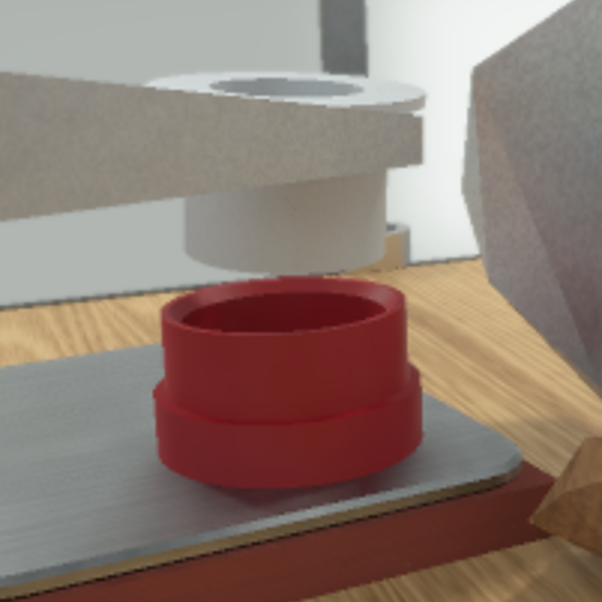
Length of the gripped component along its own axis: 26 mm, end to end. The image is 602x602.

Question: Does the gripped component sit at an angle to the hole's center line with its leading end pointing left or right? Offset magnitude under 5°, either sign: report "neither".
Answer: neither
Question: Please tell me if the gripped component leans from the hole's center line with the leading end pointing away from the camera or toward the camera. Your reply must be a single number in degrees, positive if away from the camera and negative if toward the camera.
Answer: 3
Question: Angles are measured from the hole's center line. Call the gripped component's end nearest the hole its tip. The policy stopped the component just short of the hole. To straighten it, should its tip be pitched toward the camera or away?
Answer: Its tip should be pitched toward the camera.
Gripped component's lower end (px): [285, 249]
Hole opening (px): [283, 303]
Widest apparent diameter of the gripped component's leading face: 200 px
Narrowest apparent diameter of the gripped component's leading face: 49 px
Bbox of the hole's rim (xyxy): [181, 280, 385, 329]
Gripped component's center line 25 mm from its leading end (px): [287, 91]
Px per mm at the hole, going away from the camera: 1.4
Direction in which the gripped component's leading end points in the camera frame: [-0.03, 0.97, 0.25]
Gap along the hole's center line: 9 mm
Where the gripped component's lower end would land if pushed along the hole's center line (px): [288, 305]
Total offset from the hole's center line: 2 mm
